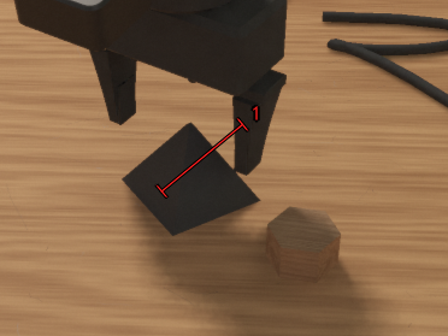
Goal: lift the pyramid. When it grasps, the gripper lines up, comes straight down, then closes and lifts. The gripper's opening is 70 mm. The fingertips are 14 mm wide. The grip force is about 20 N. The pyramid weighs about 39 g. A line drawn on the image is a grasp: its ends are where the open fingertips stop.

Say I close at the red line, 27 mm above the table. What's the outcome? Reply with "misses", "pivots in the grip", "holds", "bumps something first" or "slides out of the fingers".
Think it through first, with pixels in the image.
Open fingertips: [161, 191] and [242, 124]
Way in: clear.
The fingers overlap it by 15 mm from their tips.
They meet a corner or a slope.
That's too steep for friction to hold.
Answer: slides out of the fingers
